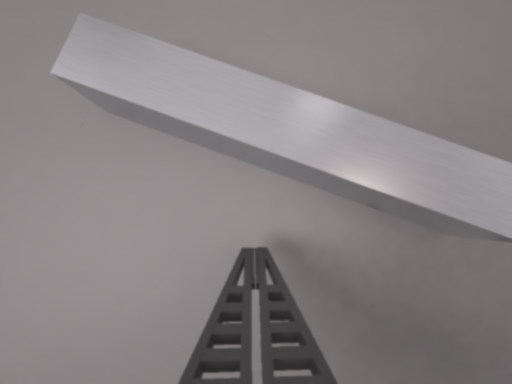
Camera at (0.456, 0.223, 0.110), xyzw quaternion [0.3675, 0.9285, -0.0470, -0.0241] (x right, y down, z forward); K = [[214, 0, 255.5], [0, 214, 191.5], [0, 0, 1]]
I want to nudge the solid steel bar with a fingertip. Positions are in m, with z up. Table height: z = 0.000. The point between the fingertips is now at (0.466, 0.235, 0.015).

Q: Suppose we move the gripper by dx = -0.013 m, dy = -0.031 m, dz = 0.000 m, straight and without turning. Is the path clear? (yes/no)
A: yes
